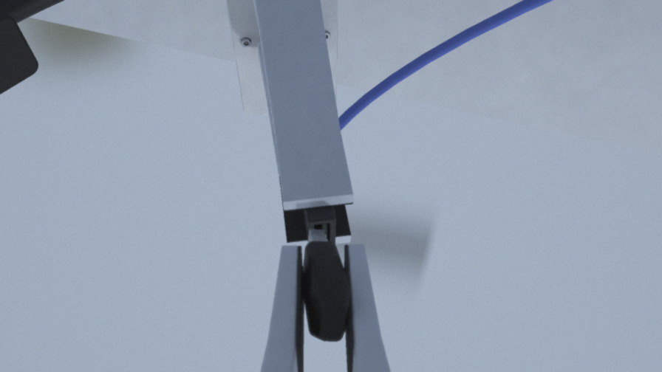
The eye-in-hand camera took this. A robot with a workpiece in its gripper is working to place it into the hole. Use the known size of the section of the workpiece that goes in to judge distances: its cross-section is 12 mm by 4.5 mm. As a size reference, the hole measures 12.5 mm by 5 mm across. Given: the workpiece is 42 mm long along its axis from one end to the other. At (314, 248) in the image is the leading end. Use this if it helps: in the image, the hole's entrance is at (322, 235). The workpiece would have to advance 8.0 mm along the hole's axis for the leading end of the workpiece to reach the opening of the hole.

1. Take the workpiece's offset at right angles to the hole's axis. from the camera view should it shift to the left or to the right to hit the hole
to the right

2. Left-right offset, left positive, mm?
3 mm

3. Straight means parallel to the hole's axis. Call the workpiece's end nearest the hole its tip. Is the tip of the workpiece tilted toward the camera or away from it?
away

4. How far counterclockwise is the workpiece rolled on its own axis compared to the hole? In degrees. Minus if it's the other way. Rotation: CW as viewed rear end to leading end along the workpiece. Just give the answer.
-10
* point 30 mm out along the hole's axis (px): (336, 325)
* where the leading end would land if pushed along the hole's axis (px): (311, 225)

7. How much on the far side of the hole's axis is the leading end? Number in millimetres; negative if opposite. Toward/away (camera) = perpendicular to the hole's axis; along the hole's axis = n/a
-6

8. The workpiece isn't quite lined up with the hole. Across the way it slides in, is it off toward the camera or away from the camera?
toward
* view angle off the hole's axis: 57°

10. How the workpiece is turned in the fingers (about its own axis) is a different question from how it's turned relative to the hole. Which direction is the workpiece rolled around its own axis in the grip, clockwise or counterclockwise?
clockwise
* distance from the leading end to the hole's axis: 7 mm
